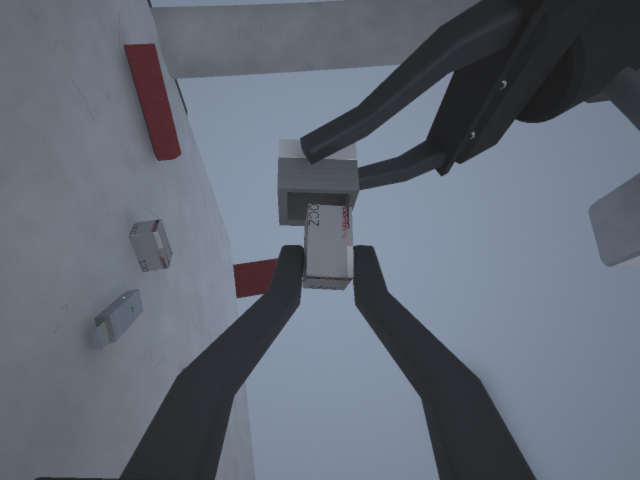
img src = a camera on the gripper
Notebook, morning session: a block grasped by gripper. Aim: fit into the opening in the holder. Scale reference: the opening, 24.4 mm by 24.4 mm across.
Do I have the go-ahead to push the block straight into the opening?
No. Turn the block 3° counterclockwise, as seen from its back end. Shift the block 4.8 mm left. Then guide it straight in.

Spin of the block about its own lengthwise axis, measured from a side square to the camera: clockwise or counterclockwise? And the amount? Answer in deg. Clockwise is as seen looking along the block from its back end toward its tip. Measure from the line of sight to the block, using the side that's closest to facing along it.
Clockwise, 9°

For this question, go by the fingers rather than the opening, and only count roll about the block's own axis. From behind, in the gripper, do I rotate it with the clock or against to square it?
against

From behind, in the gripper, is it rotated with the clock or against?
with
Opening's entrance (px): (315, 209)
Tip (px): (327, 215)
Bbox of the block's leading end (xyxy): [304, 203, 351, 225]
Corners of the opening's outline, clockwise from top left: (287, 193), (348, 195), (340, 223), (287, 222)
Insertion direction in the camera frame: [-0.02, -0.91, 0.41]
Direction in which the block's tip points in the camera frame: [0.01, -0.91, 0.41]
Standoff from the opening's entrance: 2.4 mm
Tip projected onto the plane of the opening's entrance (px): (327, 210)
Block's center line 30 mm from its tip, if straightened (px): (329, 282)
